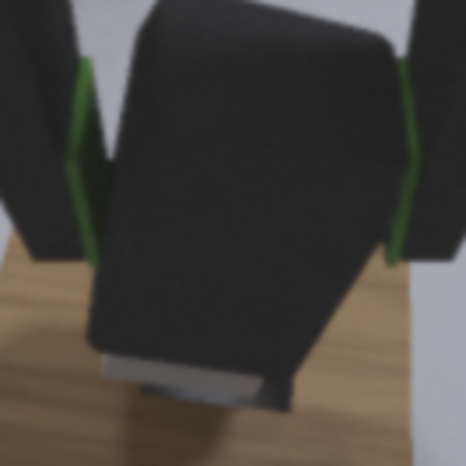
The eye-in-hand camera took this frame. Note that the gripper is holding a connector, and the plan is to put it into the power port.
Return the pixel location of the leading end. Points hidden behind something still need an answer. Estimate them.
[180, 340]
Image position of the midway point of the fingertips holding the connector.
[243, 218]
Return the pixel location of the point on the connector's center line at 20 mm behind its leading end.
[216, 248]
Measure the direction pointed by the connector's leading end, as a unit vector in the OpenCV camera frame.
[-0.27, 0.47, 0.84]
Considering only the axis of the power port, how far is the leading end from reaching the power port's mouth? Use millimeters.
3 mm
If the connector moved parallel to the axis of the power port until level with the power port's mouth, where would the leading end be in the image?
[179, 352]
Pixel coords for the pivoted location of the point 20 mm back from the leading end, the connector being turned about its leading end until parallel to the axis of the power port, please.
[190, 242]
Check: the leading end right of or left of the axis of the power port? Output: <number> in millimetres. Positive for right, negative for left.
-6
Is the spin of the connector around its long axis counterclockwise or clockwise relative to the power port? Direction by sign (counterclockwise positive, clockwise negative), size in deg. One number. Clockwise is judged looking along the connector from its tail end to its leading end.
5.3
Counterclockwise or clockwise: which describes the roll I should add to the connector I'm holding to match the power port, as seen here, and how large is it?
Clockwise, 5.3°.
